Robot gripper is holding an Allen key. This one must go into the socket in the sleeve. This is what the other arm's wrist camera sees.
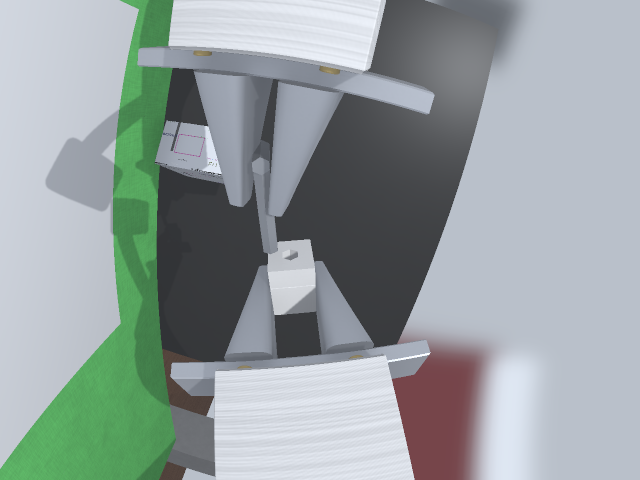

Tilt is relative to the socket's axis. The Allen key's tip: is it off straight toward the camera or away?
Away, by 2°.

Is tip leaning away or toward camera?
away

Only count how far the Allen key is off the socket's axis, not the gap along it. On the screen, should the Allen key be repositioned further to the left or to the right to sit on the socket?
It should be repositioned further to the right.

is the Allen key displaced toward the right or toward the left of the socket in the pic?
toward the left
